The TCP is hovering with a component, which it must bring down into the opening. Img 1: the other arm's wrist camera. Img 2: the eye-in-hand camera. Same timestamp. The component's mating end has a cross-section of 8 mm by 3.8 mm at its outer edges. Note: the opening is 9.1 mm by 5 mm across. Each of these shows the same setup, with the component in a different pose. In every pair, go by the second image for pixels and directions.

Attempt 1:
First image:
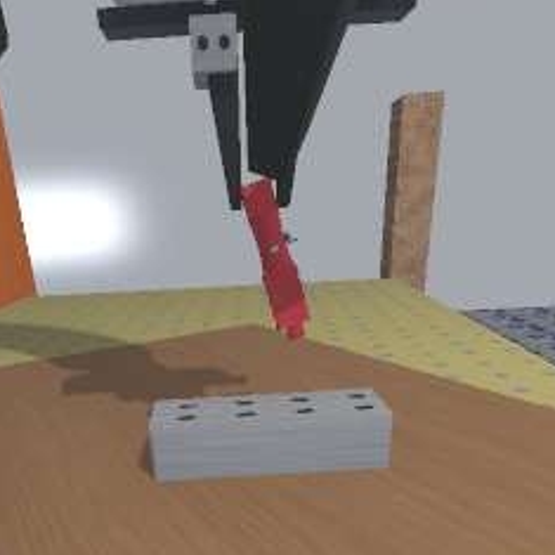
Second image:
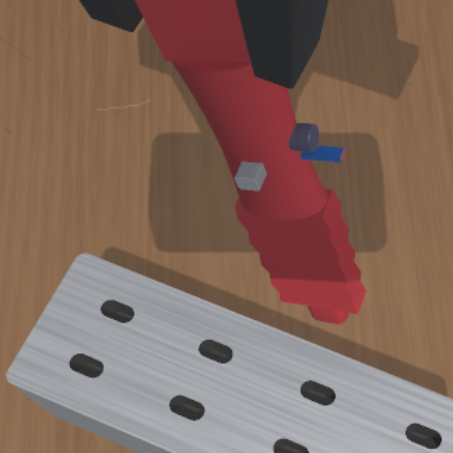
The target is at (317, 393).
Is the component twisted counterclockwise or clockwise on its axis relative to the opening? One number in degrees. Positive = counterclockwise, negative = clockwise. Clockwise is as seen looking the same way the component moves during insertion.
5
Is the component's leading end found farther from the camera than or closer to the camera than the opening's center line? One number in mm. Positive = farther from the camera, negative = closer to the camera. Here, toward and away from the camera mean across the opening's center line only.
6
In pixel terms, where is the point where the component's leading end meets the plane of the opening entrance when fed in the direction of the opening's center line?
(327, 370)

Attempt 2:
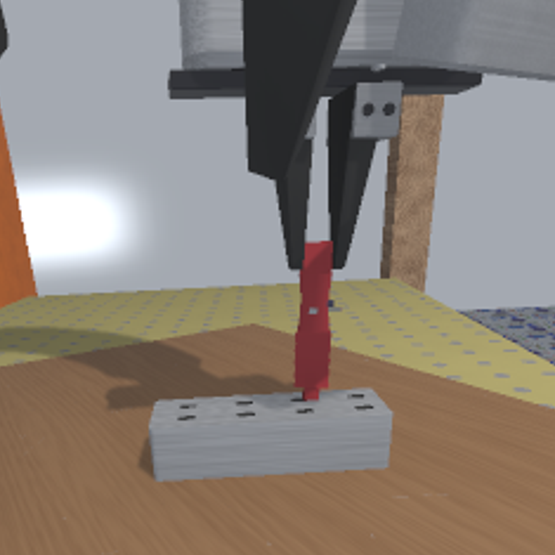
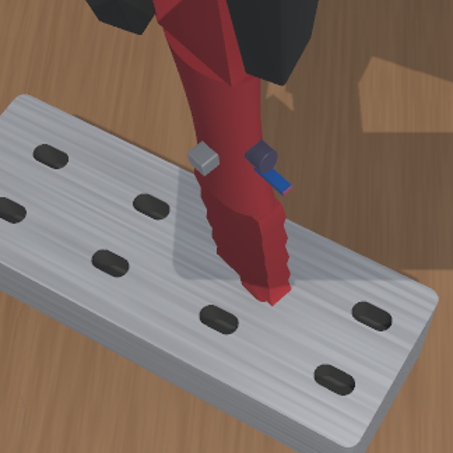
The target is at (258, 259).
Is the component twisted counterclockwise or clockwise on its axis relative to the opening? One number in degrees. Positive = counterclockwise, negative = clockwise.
-16
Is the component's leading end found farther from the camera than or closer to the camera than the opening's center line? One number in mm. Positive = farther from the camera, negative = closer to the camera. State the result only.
-8
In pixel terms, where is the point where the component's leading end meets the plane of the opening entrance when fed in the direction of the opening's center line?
(258, 293)

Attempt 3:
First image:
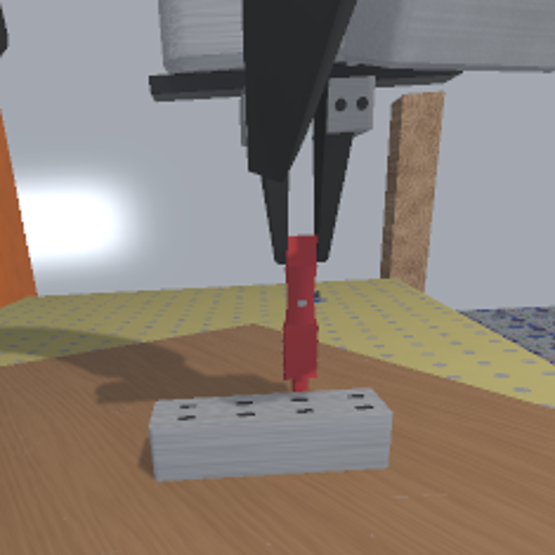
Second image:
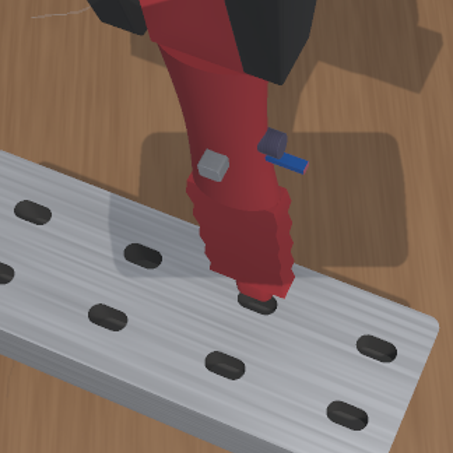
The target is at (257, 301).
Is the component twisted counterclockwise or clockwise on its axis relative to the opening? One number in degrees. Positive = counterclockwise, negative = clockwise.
0
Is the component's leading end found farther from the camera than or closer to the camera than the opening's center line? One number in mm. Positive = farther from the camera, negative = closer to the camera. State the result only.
0
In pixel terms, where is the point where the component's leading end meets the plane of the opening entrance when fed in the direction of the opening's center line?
(257, 301)

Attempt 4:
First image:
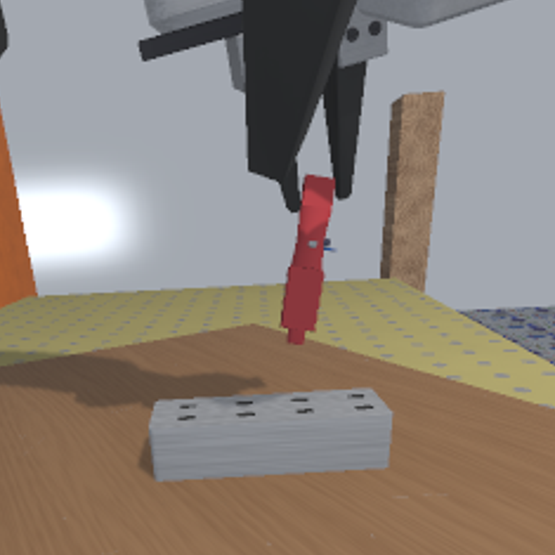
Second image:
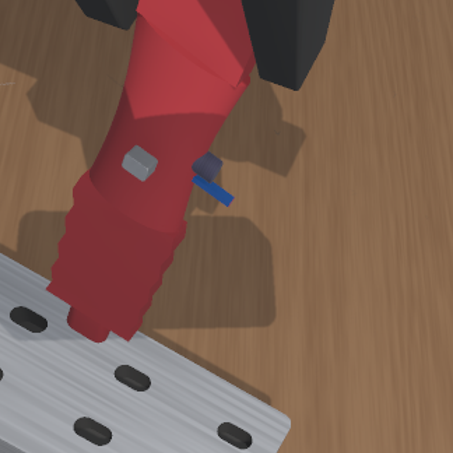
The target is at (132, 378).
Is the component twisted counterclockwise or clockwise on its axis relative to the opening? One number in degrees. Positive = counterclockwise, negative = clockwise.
4
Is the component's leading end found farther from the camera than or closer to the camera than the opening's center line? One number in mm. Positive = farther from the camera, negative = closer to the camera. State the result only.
-5
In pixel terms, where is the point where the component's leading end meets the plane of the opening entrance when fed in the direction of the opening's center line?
(97, 397)

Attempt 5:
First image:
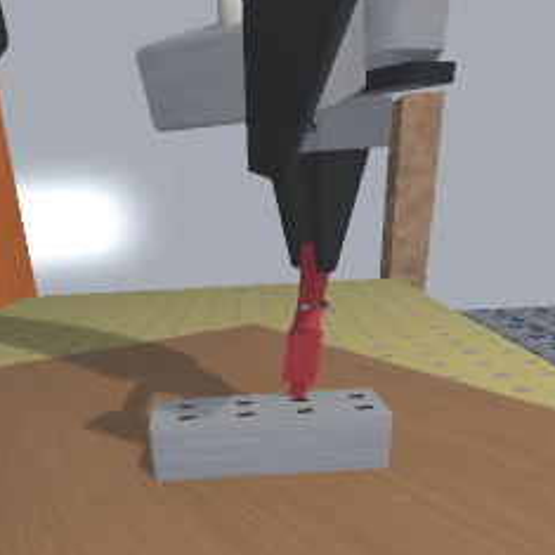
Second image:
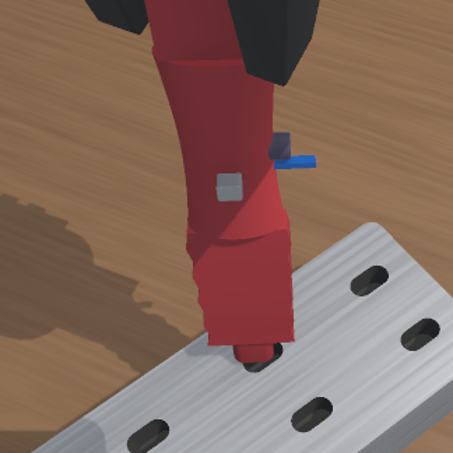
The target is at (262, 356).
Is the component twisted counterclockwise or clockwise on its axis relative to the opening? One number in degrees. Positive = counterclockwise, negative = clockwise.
-34
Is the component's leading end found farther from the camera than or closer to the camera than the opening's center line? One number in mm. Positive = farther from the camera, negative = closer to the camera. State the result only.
0
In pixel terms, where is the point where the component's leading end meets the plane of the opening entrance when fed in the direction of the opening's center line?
(255, 358)

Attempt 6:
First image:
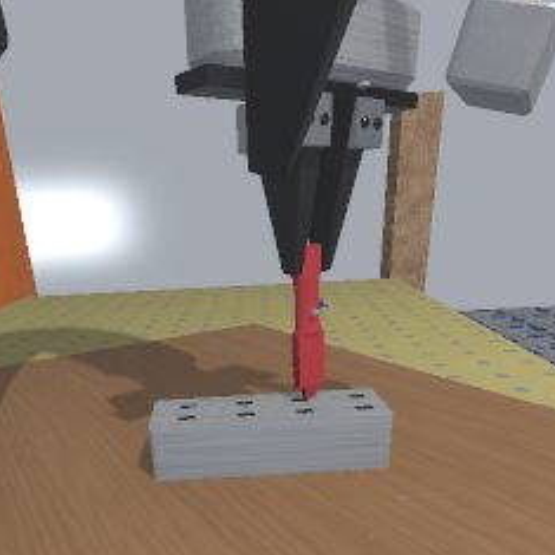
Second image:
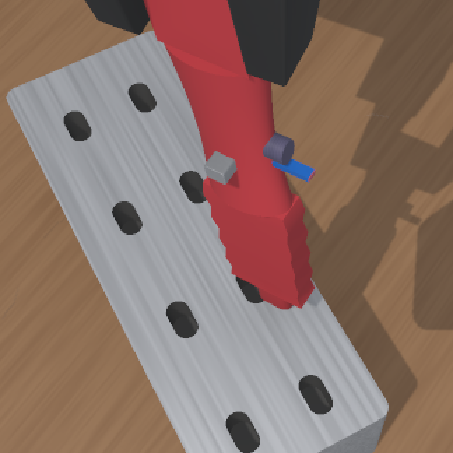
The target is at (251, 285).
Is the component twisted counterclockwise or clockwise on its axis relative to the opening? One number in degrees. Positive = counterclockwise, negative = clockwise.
30
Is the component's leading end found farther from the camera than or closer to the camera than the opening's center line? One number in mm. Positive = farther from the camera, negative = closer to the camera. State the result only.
-4
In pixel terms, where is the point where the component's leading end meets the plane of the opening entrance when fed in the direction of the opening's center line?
(277, 299)
